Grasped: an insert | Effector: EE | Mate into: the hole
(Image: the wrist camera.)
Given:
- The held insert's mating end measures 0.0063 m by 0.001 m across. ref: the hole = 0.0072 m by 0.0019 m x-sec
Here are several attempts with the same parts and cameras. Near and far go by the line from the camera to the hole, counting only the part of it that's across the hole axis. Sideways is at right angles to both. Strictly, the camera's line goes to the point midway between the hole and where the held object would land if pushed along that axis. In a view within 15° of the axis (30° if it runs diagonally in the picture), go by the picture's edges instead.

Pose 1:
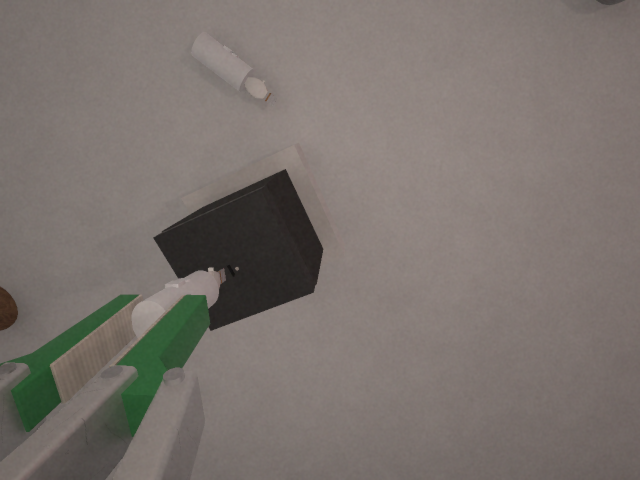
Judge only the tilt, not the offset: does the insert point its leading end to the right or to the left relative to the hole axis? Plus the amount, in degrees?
8° right
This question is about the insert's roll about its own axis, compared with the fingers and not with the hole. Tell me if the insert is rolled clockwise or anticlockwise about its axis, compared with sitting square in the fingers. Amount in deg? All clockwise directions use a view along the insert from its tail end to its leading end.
4° anticlockwise
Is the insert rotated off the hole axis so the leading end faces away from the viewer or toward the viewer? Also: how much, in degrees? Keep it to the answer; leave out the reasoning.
4° away
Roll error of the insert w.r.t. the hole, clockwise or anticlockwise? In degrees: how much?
18° clockwise
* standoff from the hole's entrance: 7 mm

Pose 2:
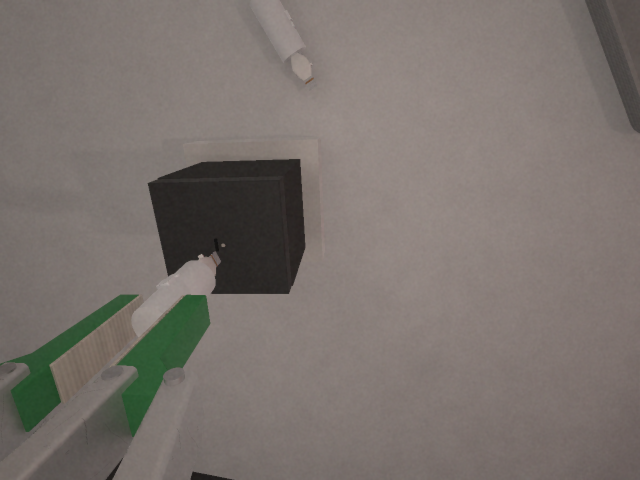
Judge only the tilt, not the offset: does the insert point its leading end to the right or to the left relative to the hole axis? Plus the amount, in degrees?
0°
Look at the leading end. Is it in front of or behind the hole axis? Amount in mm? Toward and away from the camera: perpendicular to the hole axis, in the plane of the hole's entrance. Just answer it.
3 mm behind
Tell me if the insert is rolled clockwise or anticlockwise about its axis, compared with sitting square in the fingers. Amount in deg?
20° anticlockwise
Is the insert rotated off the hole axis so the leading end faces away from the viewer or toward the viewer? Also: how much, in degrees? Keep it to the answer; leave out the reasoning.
1° toward
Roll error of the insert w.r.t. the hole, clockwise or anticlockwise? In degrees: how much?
20° anticlockwise
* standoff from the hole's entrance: 4 mm

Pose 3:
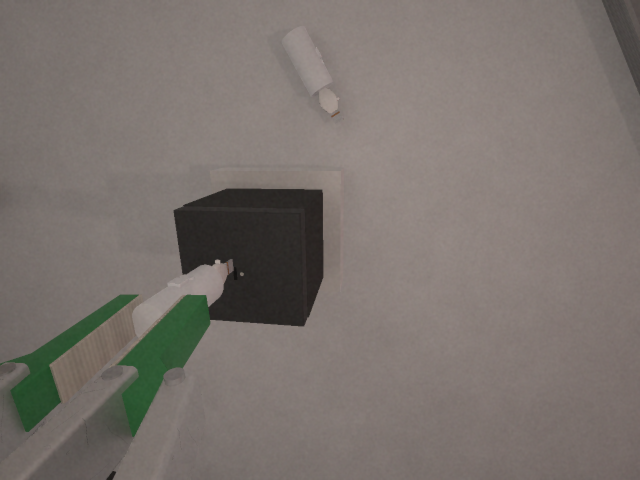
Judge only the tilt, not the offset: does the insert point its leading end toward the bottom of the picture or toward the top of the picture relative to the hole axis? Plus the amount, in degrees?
3° down
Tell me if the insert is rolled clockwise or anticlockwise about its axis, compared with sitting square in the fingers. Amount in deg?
0°
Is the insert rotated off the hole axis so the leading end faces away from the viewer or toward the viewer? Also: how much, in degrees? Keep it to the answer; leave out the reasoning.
3° toward
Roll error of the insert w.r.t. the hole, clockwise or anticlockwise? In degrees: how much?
1° anticlockwise
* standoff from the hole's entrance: 2 mm

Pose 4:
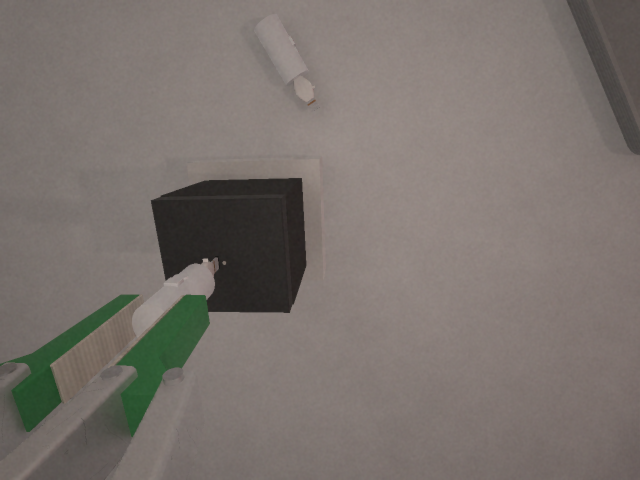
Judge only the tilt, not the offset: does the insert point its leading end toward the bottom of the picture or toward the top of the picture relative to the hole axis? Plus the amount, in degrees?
0°
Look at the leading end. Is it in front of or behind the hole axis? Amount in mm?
0 mm
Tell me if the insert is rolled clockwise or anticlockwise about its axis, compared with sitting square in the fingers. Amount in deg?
0°
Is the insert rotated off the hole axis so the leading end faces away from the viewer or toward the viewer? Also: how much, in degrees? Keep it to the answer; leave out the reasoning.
0°
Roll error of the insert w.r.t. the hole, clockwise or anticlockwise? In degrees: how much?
0°
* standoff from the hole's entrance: 0 mm

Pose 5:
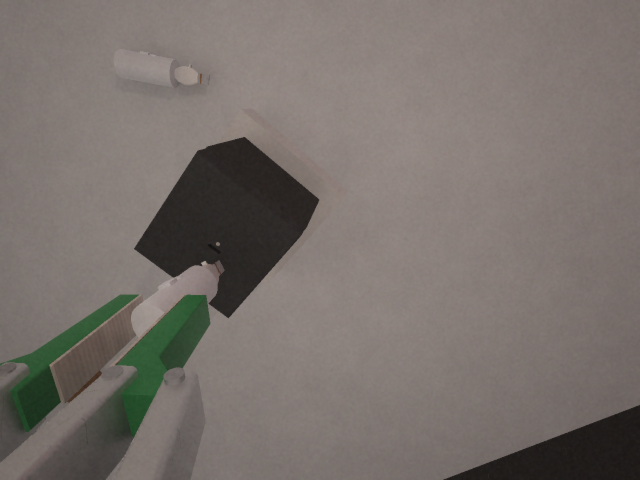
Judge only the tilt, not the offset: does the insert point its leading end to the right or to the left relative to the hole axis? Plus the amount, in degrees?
4° right
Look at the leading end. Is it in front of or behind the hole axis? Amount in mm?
4 mm behind
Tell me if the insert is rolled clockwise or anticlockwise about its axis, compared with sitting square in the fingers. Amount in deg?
21° anticlockwise
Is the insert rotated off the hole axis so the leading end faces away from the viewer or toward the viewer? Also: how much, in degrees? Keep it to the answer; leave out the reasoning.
3° away
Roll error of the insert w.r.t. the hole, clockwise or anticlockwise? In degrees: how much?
27° clockwise
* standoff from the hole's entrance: 0 mm

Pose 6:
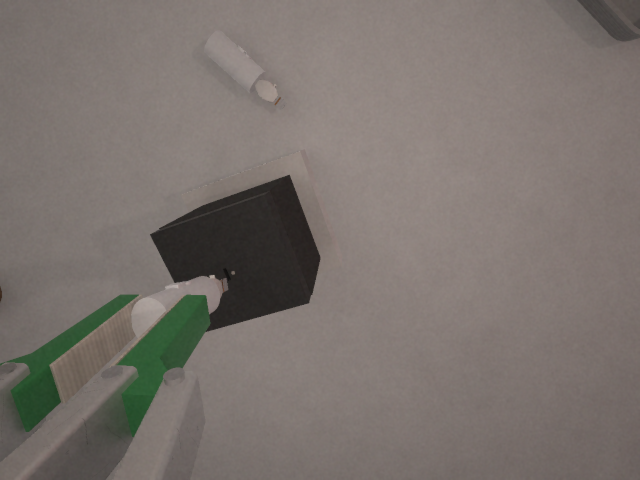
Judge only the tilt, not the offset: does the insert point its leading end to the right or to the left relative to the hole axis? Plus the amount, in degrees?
12° right
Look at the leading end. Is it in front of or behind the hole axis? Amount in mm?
2 mm behind
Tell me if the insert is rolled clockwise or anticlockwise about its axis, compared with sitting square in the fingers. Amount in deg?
8° anticlockwise
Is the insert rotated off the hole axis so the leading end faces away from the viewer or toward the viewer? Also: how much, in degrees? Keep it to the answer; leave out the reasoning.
7° away
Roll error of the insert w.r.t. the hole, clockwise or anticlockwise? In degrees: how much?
9° clockwise
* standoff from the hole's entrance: 4 mm

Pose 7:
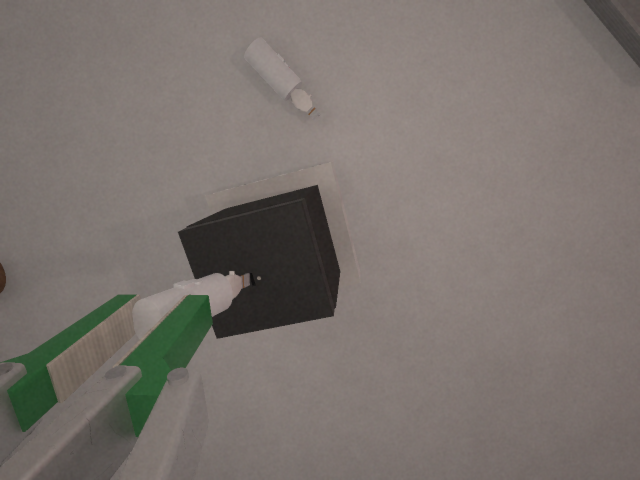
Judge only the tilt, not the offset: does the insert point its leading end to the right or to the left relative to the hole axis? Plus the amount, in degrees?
17° right
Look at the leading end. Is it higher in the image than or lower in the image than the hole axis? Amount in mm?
1 mm higher
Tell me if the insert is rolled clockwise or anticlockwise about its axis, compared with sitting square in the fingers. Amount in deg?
1° clockwise
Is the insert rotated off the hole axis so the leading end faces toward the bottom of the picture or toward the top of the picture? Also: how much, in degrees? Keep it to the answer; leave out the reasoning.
5° down
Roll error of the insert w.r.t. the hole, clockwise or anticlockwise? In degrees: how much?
13° clockwise
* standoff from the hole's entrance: 2 mm

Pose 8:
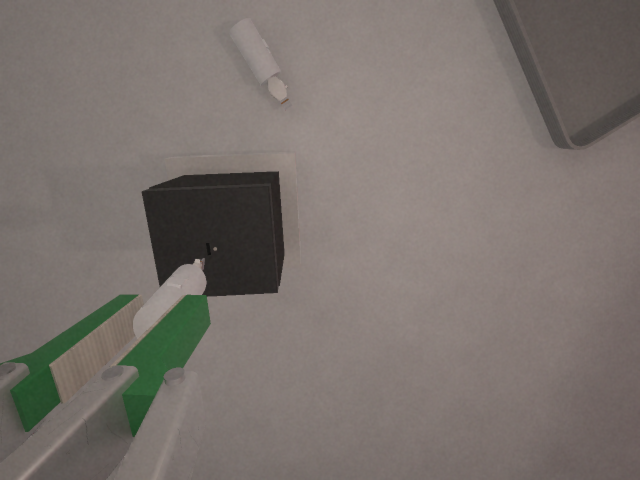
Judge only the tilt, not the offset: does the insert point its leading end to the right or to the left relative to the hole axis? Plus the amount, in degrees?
0°
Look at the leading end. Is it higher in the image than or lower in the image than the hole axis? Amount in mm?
4 mm lower
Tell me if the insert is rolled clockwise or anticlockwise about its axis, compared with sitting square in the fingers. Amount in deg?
15° clockwise
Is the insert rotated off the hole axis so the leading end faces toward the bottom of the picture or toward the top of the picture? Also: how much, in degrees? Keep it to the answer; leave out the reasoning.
0°
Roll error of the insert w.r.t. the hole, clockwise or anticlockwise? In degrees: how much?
15° clockwise
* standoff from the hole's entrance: 13 mm
